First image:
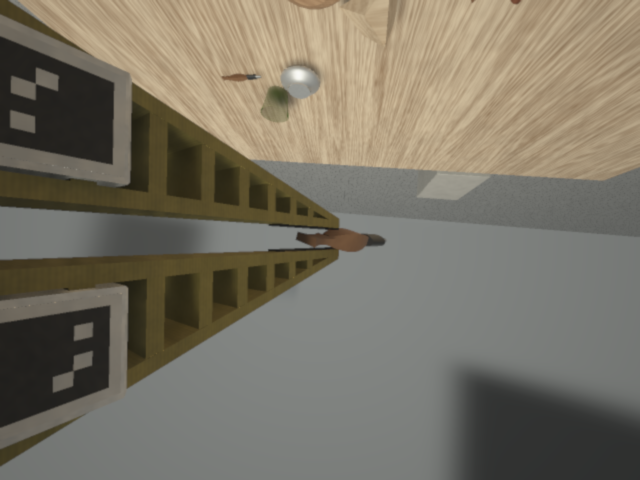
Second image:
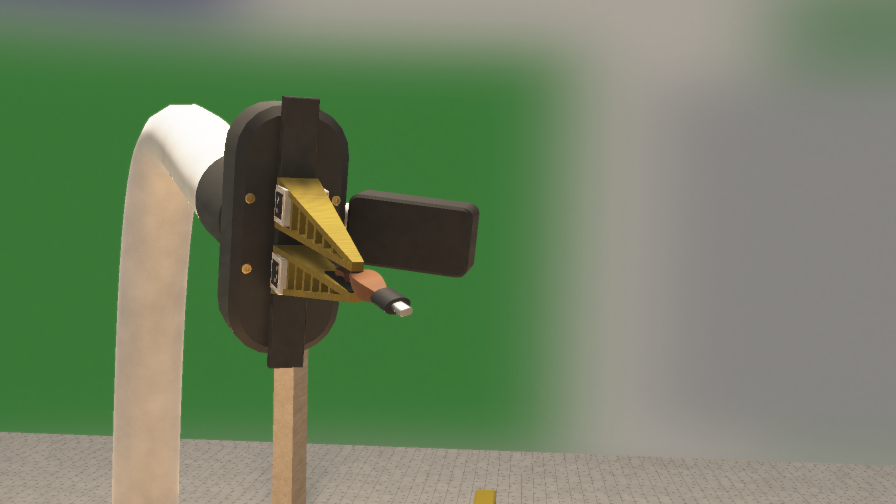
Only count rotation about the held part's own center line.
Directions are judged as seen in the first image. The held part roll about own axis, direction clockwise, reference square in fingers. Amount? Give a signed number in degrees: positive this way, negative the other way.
17
